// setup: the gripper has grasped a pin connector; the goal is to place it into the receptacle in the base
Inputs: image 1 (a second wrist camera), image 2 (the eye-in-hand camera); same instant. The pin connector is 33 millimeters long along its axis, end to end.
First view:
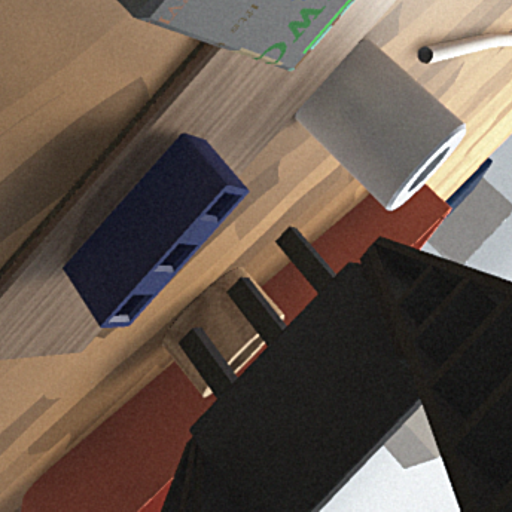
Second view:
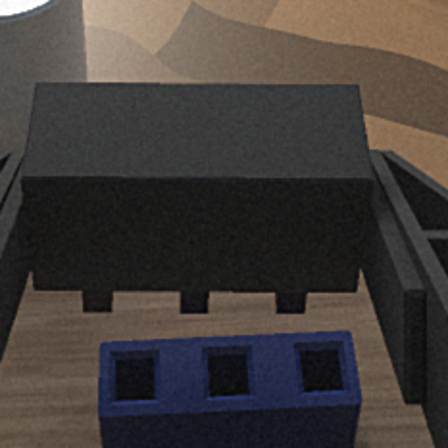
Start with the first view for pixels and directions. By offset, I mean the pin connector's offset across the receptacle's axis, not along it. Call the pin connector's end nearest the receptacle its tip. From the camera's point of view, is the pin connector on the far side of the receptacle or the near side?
The far side
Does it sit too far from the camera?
Yes.
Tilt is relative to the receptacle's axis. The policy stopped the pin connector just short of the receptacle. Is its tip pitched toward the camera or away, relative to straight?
Its tip is pitched toward the camera.
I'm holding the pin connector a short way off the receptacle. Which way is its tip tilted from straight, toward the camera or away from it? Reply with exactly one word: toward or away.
toward
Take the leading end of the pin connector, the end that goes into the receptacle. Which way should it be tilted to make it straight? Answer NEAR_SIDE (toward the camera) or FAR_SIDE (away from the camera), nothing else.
FAR_SIDE
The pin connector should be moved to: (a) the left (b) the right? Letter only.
a
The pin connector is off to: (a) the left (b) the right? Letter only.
b
